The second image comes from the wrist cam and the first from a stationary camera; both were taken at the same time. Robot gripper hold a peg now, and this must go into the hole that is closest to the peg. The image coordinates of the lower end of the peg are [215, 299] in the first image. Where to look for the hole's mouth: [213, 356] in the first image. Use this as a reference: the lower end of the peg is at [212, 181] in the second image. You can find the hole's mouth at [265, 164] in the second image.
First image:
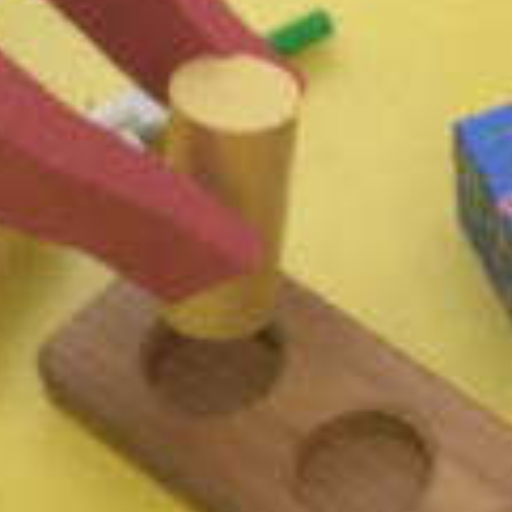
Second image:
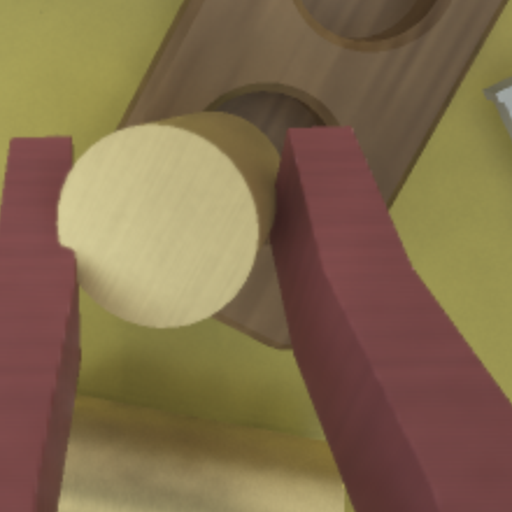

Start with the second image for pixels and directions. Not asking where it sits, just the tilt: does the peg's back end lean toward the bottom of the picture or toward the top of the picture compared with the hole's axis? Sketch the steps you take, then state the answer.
Tip at [212, 181]
50 mm back along its center line: [155, 224]
If it were straight, that would be at [276, 271]
The difference has a component of 39.7 px toward the top of the picture
At about 8.0 px/mm, that's 39.7 / 8.0 = 5.0 mm
Its back end leans asin(5.0 / 50) = 6° that way, so its tip points toward the bottom of the picture
So: Up
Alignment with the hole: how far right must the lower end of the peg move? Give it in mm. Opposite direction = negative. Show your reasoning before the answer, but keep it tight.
Tip at [212, 181], hole at [265, 164]
Gap along the axis ≈ 4.9 mm
Pushed straight in, it lands at [208, 175]
Its miss has a component of 56.9 px left
Scale that way ≈ 5.57 px/mm
Offset = 56.9 / 5.57 = 10.2 mm
So: 10.2
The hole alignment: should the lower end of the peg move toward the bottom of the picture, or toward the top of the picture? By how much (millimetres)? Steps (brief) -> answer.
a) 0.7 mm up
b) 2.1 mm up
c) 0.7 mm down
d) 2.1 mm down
Tip at [212, 181], hole at [265, 164]
Gap along the axis ≈ 4.9 mm
Pushed straight in, it lands at [208, 175]
Its miss has a component of 11.6 px toward the bottom of the picture
Scale that way ≈ 5.42 px/mm
Offset = 11.6 / 5.42 = 2.1 mm
So: b
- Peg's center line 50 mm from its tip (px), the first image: [235, 96]
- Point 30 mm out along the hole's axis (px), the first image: [196, 266]
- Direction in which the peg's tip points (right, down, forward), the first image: [-0.14, 0.79, 0.59]
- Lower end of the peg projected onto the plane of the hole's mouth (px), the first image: [217, 313]
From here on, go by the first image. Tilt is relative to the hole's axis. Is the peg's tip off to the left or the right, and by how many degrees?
The left, 12°
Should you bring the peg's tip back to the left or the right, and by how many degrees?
The right, 12°
